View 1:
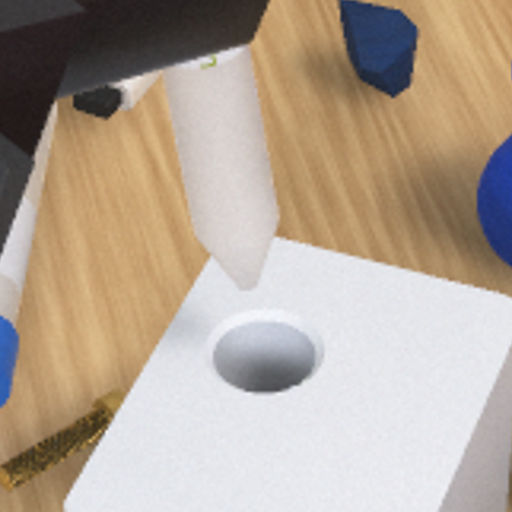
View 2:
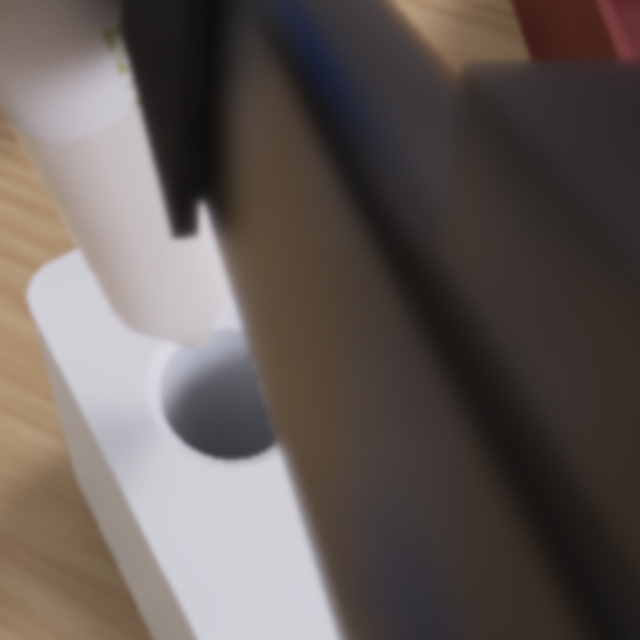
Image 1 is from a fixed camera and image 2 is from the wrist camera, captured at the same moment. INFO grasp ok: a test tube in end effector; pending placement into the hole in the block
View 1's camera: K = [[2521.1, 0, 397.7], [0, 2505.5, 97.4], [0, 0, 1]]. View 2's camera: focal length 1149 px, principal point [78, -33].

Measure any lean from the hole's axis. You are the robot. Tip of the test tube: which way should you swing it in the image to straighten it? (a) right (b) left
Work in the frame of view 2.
b
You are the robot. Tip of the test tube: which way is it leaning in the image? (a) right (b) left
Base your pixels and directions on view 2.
a
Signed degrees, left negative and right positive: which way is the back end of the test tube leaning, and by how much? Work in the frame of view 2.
-10°
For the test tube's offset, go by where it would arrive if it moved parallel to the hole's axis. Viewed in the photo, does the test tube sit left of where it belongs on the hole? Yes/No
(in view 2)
Yes
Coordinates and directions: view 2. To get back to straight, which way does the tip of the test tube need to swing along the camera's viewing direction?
Toward the camera
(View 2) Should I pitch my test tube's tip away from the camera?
No.
